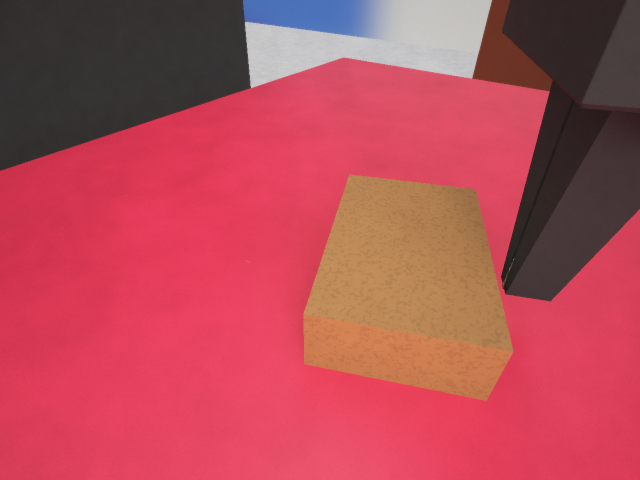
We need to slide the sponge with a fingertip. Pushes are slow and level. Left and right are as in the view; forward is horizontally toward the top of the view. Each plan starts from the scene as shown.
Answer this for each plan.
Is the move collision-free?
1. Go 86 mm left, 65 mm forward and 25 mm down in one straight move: No.
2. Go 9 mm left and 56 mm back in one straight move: Yes.
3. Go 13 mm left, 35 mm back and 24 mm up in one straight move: Yes.
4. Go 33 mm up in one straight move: Yes.
